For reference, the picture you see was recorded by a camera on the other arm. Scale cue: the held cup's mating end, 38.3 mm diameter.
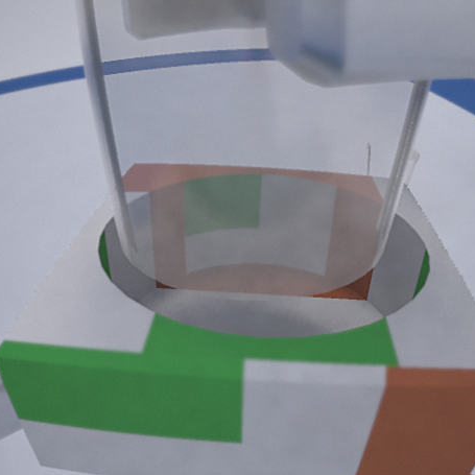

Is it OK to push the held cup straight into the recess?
Yes. It's lined up and straight, so push it straight in.
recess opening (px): [265, 230]
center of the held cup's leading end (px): [252, 224]
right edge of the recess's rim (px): [423, 242]
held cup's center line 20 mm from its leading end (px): [257, 87]
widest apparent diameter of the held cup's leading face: 263 px
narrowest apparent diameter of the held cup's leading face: 122 px
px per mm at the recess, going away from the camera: 2.9
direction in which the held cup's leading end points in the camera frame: [-0.05, 0.81, 0.58]
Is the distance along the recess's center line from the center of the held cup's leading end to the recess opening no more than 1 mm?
no
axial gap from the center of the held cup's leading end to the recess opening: 3 mm
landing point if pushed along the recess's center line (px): [251, 243]
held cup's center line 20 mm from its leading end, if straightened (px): [259, 87]
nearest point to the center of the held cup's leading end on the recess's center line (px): [266, 212]
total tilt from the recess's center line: 1°
